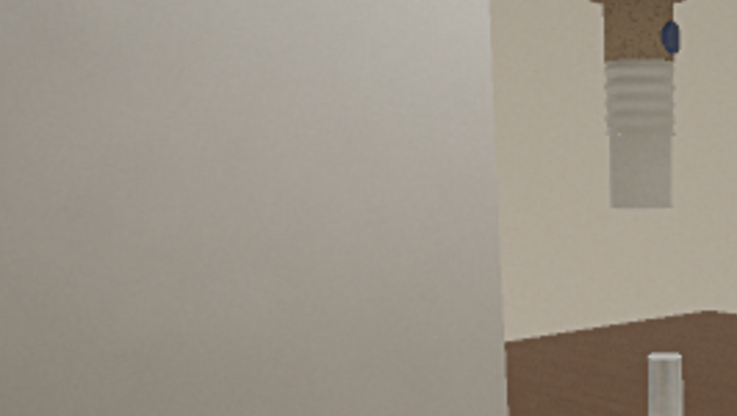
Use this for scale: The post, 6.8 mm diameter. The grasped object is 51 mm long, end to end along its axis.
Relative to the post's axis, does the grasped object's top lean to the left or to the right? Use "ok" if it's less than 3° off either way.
ok

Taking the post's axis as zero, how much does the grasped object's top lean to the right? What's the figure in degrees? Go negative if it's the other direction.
1

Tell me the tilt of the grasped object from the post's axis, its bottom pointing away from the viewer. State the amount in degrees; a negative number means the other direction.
1

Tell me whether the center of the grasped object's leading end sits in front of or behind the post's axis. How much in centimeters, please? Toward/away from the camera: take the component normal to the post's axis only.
Hard to tell from this view: probably between 1.20 cm in front and 0.10 cm behind. A closer look or another angle would help.

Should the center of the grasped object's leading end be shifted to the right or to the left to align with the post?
right

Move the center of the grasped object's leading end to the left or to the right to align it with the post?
right
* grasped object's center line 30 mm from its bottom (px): (638, 52)
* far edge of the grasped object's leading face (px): (641, 206)
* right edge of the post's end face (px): (681, 355)
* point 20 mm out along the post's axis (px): (662, 254)
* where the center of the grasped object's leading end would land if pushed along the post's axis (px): (644, 358)
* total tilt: 1°
